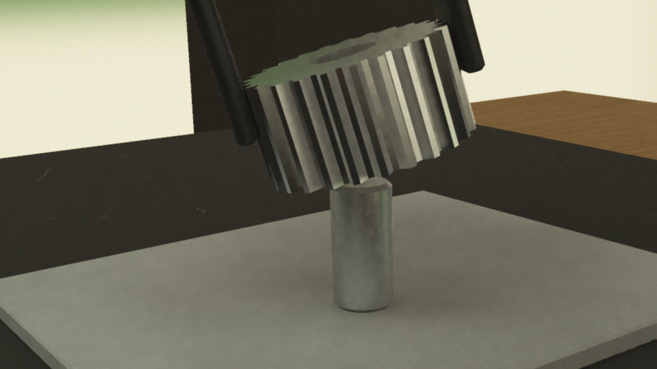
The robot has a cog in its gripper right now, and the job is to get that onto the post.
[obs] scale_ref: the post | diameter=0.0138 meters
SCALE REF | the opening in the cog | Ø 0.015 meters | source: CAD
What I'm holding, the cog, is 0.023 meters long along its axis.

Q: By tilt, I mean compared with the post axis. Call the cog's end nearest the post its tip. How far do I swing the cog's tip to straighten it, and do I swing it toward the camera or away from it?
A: 2.0°, toward the camera

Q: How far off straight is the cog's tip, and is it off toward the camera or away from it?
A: 2.0°, away from the camera

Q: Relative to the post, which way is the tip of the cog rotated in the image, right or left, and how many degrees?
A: Right, 15.1 degrees

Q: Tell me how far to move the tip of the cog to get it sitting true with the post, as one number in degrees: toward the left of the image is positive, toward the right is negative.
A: 15.1°

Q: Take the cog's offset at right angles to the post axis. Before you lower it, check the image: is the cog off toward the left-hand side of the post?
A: No

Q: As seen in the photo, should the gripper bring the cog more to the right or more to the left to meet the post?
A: It should bring it more to the left.

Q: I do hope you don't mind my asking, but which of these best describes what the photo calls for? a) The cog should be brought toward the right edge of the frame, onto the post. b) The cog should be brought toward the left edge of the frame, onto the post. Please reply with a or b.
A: b
